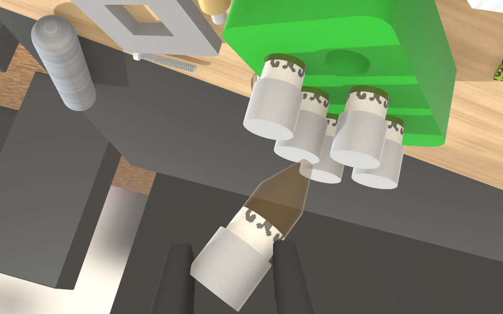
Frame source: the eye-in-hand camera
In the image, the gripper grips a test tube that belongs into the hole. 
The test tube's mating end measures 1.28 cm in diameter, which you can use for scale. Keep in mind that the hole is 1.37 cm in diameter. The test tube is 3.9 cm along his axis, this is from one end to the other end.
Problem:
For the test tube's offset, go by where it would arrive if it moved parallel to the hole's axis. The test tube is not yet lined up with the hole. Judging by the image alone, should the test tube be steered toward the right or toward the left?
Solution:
Toward the right
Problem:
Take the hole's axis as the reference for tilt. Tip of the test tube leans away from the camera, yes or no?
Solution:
Yes
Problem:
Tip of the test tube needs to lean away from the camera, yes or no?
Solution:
No
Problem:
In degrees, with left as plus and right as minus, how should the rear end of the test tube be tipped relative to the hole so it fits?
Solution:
-22°
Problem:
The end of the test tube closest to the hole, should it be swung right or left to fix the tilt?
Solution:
It should be swung left.
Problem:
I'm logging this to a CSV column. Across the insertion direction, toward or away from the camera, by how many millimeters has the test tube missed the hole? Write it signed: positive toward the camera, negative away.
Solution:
8.1
